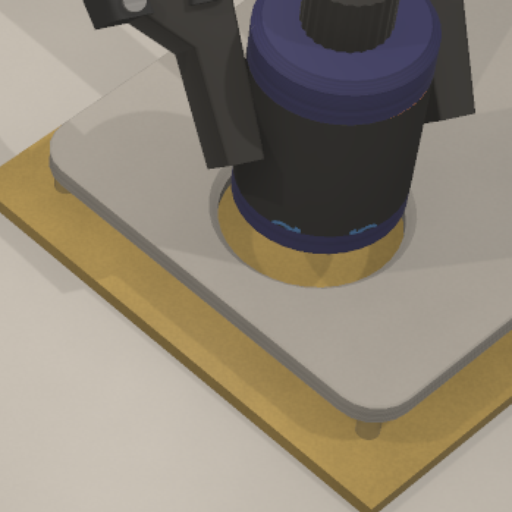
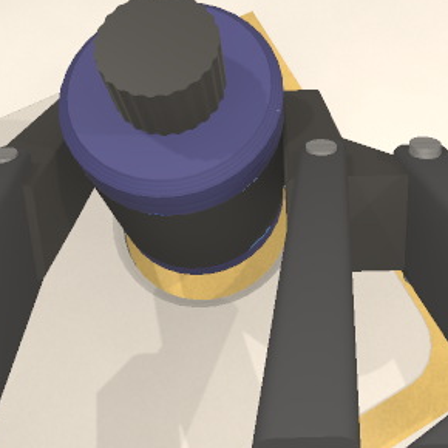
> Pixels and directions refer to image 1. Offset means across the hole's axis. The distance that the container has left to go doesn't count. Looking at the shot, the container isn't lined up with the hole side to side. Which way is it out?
Right

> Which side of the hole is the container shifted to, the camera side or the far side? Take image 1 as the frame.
The camera side, 1 mm.

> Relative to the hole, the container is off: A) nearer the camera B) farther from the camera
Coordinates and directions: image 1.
A

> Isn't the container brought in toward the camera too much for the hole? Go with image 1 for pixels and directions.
Yes
